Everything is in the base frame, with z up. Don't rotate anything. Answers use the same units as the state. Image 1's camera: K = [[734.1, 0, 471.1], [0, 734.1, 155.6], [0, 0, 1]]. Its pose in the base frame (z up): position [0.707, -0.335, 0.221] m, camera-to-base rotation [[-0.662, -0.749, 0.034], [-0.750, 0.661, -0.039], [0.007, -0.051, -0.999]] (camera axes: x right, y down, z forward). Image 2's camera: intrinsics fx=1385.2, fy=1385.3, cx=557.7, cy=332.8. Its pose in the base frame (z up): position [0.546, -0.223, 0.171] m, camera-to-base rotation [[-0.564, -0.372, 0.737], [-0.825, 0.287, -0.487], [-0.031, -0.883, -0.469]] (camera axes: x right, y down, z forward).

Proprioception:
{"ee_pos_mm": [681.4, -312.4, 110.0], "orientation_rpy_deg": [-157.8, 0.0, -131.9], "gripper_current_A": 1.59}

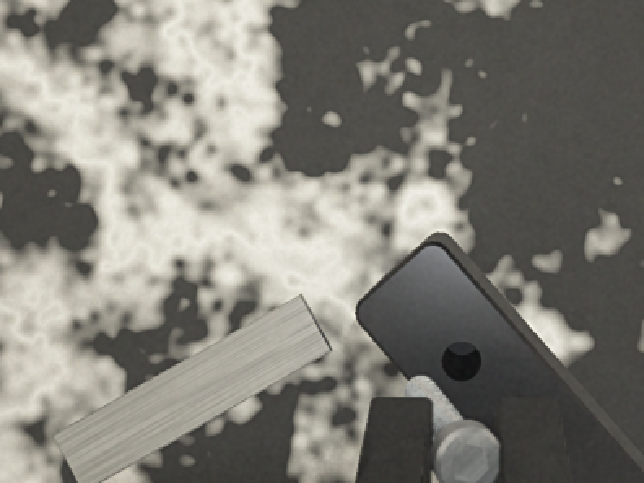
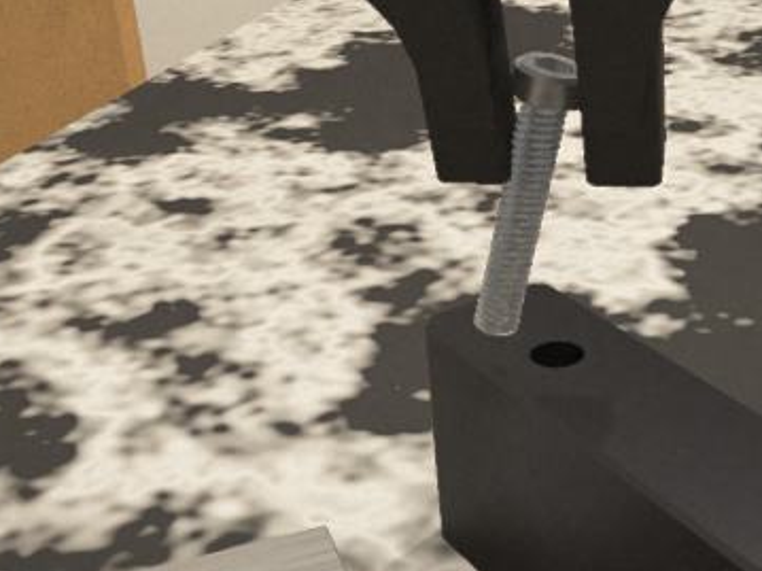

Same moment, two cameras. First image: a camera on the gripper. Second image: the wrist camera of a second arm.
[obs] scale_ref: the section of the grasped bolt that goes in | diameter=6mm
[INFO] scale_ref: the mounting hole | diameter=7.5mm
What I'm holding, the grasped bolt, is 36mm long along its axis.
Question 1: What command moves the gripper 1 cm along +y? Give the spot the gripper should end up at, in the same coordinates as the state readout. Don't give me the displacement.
[681.4, -302.4, 110.0]
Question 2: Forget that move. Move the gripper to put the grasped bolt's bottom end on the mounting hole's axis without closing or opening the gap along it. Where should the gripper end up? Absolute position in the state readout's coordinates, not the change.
[679.4, -320.7, 110.0]
